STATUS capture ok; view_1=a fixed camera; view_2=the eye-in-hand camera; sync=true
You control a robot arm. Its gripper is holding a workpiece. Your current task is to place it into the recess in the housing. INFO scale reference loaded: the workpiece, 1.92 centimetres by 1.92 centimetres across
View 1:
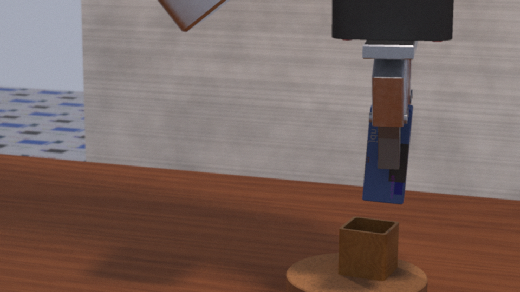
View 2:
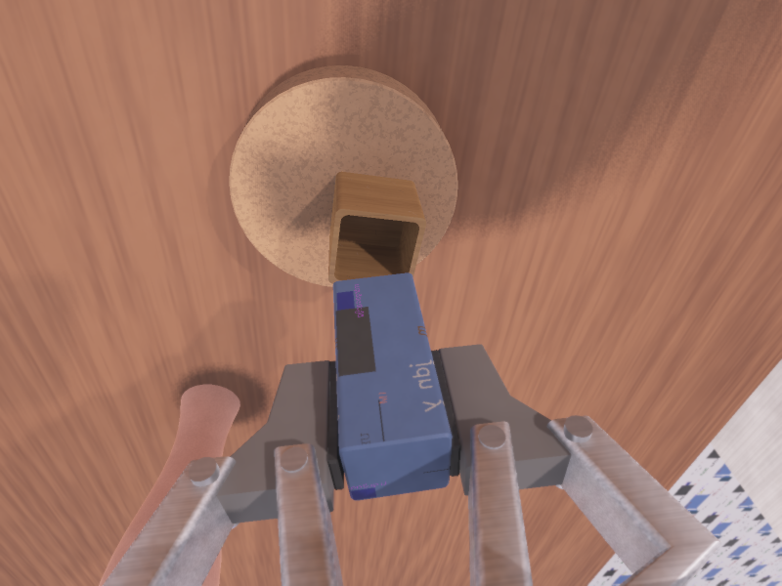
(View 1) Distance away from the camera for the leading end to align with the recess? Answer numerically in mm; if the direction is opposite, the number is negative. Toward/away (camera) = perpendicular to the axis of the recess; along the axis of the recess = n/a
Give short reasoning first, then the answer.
View 1: leading end at [383, 198], recess at [369, 225]
View 2: leading end at [375, 305], recess at [375, 252]
Let g be the gap along the axis, d the offset away from view 1's camera, and s the offset to the right in view 1
s ≈ 6.3 mm
In view 1 it looks 13.2 mm out along the axis: 0.96 g + 0.29 d = 13.2
In view 2 it looks -1.6 mm across the axis (right is positive): 1.0 d + 0.04 s = -1.6
Solving: g = 14.3 mm, d = -1.9 mm
So: 1.9
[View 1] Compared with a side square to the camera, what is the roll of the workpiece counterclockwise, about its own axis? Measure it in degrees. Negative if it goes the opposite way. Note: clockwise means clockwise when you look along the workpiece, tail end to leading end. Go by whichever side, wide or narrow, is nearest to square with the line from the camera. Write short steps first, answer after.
Across its leading end, its midline runs from [364, 195] to [402, 200]
Square to the camera, that would run from [364, 196] to [402, 199]
So it's rolled about 2° clockwise
So: -2
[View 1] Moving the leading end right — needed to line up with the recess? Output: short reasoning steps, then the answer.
Leading end at [383, 198], recess at [369, 225]
Gap along the axis ≈ 14.4 mm
Pushed straight in, it lands at [382, 226]
Its miss has a component of 13.1 px right
Scale that way ≈ 2.1 px/mm
Offset = 13.1 / 2.1 = 6.2 mm
So: no
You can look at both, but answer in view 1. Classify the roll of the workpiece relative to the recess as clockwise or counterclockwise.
counterclockwise
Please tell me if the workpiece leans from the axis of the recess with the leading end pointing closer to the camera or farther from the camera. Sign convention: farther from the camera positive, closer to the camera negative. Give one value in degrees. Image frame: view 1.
-1
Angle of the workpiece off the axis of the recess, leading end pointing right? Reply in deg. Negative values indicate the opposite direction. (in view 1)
-3
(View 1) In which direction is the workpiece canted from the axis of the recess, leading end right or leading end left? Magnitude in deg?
3° left
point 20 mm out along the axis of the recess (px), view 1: [370, 185]
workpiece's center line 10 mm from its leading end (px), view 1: [385, 177]
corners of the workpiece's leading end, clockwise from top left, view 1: [365, 191], [403, 195], [402, 204], [362, 200]
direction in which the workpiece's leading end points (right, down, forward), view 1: [-0.07, 0.98, 0.20]
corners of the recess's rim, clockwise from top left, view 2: [341, 214], [420, 223], [405, 286], [333, 279]
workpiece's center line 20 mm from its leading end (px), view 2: [384, 366]
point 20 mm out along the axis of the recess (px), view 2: [381, 298]
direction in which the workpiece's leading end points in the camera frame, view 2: [-0.13, -0.65, 0.75]
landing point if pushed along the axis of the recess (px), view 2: [372, 272]
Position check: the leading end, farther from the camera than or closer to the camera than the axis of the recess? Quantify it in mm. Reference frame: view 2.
6.4 mm farther
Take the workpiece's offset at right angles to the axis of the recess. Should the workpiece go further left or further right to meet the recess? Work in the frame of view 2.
right
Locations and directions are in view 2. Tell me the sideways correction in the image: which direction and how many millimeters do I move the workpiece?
Right, 1.5 mm
